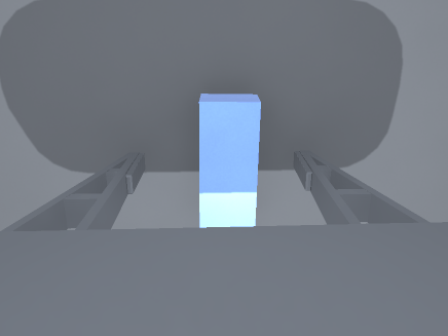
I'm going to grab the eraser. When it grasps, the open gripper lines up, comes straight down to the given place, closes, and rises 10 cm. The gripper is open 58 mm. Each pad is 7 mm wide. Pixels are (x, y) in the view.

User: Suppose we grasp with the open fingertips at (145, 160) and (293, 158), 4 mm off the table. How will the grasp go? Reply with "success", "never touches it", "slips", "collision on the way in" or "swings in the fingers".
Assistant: success
